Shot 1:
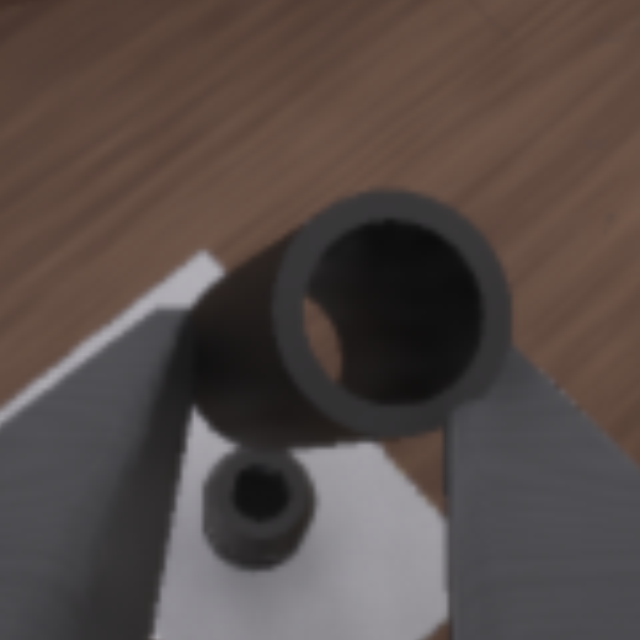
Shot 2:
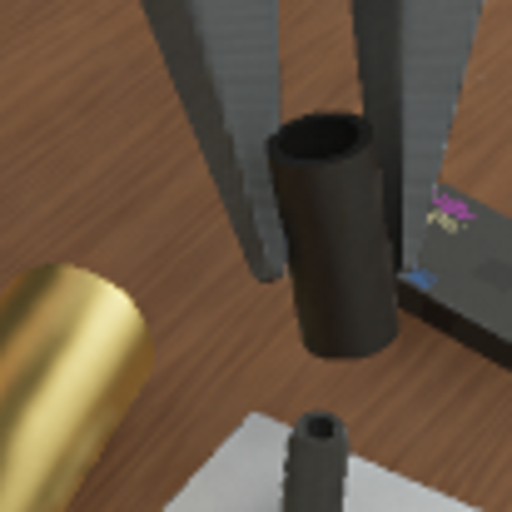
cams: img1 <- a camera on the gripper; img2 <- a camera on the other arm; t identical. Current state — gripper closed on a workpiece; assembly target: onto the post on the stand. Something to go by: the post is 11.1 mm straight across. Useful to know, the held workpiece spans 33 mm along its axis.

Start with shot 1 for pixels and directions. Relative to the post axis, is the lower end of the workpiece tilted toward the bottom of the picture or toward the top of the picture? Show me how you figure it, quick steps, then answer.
Lower end at (271, 358)
30 mm back along its center line: (381, 317)
If it were straight, that would be at (291, 244)
The difference has a component of 65.8 px toward the bottom of the picture
At about 15.37 px/mm, that's 65.8 / 15.37 = 4.3 mm
Its top leans asin(4.3 / 30) = 8° that way, so its lower end points toward the top of the picture
Answer: up
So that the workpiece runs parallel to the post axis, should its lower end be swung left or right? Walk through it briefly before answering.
Lower end at (271, 358)
30 mm back along its center line: (381, 317)
If it were straight, that would be at (291, 244)
The difference has a component of 92.5 px right
At about 16.03 px/mm, that's 92.5 / 16.03 = 5.8 mm
Its top leans asin(5.8 / 30) = 11° that way, so its lower end points left
Answer: right
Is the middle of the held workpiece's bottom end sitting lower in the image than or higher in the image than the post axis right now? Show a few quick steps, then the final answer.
Lower end at (271, 358), post at (260, 492)
Gap along the axis ≈ 25.6 mm
Pushed straight on, it lands at (260, 421)
Its miss has a component of 70.7 px toward the top of the picture
Scale that way ≈ 10.38 px/mm
Offset = 70.7 / 10.38 = 6.8 mm
Answer: higher
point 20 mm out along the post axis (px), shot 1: (269, 454)
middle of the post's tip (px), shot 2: (320, 428)
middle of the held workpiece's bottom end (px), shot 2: (350, 332)
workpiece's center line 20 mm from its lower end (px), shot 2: (332, 218)
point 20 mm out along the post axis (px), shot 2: (331, 333)
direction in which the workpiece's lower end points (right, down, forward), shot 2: [0.16, 0.71, 0.68]
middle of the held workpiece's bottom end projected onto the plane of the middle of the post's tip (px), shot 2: (335, 455)
